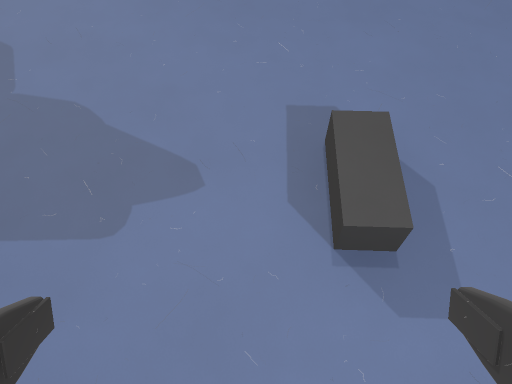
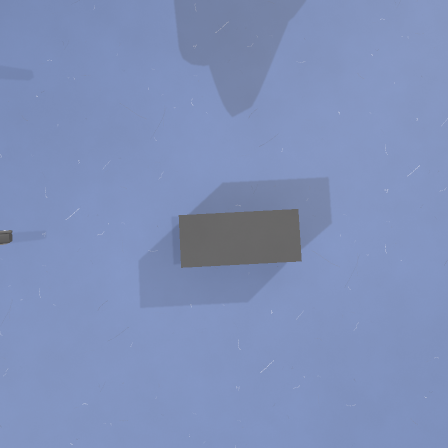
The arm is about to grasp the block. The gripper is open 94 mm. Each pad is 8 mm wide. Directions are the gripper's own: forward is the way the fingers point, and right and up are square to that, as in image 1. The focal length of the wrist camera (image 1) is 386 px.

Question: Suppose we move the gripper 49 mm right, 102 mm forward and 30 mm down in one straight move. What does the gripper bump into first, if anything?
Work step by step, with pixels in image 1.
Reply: Path of the gripper's tip: (252, 307) to (347, 258)
Height above the table: 89 mm to -4 mm
After 110 mm, a finger hits the table at (249, 268).
Answer: The table

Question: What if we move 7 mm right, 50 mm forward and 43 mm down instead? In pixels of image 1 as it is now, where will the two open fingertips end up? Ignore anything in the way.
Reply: (150, 346) and (392, 340)

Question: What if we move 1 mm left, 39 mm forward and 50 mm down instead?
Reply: (120, 382) and (379, 376)
